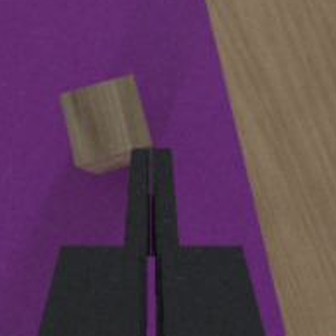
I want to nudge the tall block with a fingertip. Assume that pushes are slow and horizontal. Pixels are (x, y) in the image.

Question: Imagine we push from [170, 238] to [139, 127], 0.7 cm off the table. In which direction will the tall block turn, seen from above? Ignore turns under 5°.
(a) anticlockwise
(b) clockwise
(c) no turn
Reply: a

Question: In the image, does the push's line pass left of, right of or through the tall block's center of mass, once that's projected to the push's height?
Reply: Right of it

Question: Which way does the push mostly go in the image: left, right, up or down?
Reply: up
